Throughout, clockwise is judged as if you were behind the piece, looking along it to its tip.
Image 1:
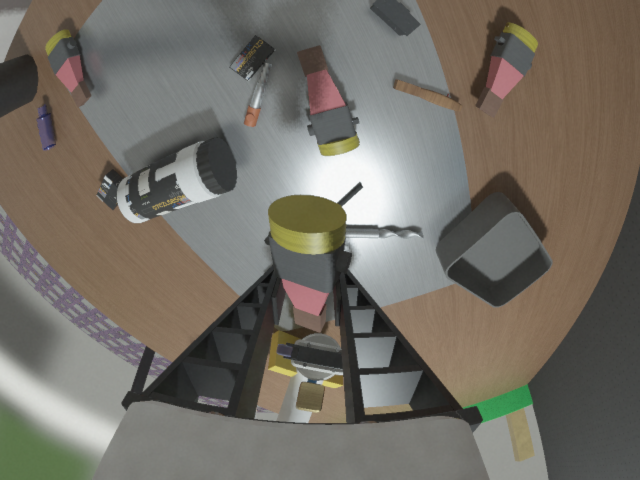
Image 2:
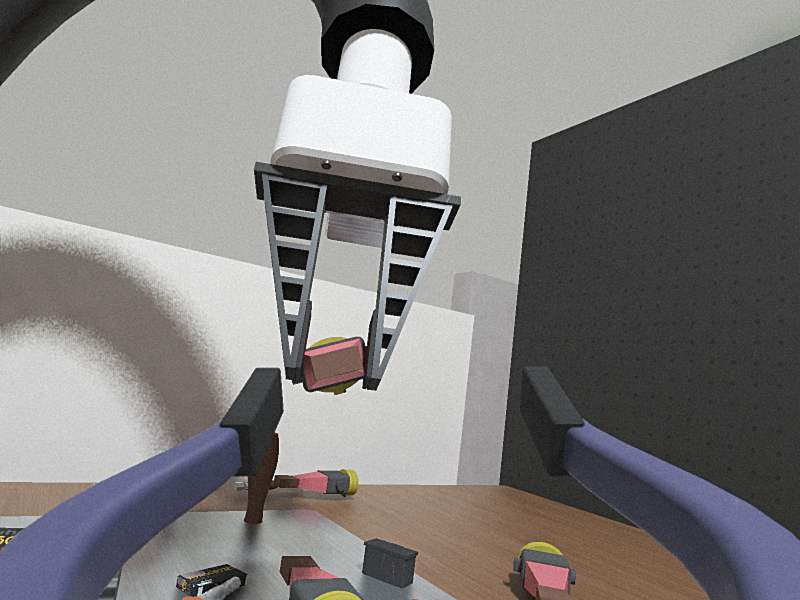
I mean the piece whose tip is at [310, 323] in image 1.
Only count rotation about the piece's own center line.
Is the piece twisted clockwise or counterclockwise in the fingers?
clockwise

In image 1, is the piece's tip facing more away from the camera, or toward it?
away
